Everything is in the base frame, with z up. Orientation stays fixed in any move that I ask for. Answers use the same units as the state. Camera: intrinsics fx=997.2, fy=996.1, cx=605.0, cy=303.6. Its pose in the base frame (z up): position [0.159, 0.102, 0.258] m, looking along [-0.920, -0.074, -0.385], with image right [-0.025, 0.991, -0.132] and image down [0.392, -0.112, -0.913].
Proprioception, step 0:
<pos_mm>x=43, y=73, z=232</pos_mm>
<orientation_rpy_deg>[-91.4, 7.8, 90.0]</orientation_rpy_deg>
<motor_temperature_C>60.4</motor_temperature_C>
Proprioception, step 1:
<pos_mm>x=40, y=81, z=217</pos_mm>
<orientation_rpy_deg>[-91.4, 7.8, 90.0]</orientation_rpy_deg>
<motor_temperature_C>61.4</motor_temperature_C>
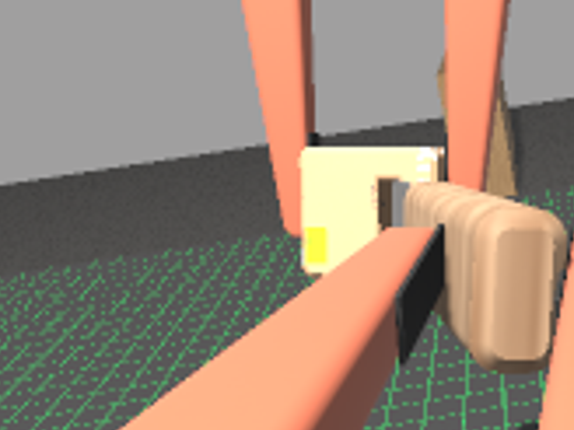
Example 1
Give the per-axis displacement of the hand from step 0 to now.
x=-3, y=8, z=-15
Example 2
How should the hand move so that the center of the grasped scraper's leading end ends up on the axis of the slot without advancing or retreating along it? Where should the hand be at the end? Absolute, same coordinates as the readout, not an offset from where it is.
x=40, y=79, z=216
